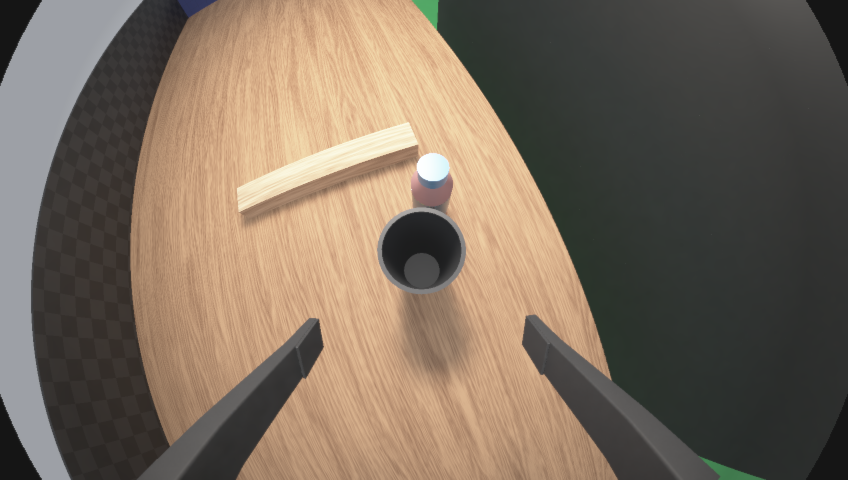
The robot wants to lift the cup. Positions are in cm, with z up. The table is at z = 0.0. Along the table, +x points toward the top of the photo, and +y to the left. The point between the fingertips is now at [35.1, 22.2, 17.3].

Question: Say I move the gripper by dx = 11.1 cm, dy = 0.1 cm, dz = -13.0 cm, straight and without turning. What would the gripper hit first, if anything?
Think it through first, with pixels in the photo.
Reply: Path of the gripper's tip: [422, 335] to [421, 214]
Height above the table: 17.3 cm to 4.4 cm
Nothing is in the way.
Answer: Nothing

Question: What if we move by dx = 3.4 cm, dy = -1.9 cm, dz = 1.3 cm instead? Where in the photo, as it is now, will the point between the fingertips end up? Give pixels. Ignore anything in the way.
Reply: [462, 267]

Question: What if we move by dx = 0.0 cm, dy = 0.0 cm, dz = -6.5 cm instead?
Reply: [422, 328]

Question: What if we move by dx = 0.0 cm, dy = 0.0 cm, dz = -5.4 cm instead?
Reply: [422, 328]
